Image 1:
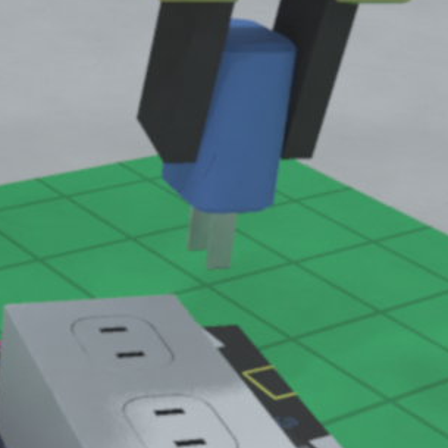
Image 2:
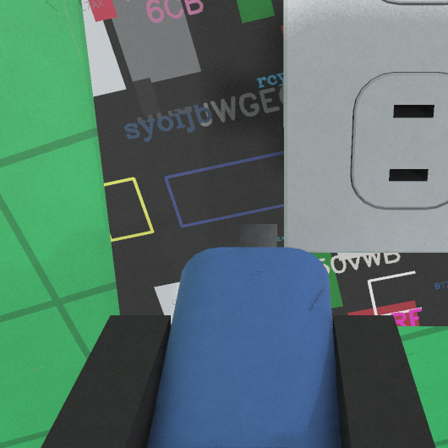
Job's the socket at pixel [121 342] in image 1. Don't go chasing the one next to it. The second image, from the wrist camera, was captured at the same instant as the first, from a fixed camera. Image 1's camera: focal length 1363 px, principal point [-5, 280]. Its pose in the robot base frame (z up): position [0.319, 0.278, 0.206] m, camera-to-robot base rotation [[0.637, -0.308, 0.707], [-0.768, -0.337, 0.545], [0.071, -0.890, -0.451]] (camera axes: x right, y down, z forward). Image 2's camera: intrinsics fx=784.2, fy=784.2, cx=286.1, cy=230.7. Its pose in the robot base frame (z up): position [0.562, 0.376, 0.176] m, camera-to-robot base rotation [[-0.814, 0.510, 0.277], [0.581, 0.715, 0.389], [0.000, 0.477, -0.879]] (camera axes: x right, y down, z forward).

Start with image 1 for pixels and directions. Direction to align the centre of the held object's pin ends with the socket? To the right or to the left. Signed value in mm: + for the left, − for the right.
18.5

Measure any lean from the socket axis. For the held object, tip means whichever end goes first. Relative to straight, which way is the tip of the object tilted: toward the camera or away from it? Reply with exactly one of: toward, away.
toward

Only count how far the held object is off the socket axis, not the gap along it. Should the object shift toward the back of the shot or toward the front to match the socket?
Toward the front

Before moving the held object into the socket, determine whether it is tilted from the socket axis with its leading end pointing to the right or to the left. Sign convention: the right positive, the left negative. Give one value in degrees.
1

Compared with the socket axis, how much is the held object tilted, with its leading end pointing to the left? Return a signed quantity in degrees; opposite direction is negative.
-1
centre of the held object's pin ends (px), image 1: [207, 258]
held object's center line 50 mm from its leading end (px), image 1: [231, 71]
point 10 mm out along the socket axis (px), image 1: [126, 306]
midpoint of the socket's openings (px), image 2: [411, 143]
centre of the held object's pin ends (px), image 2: [259, 256]
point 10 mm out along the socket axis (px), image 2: [419, 165]
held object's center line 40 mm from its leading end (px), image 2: [251, 420]
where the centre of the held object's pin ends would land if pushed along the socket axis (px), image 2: [262, 221]
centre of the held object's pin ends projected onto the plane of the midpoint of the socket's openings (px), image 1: [200, 305]
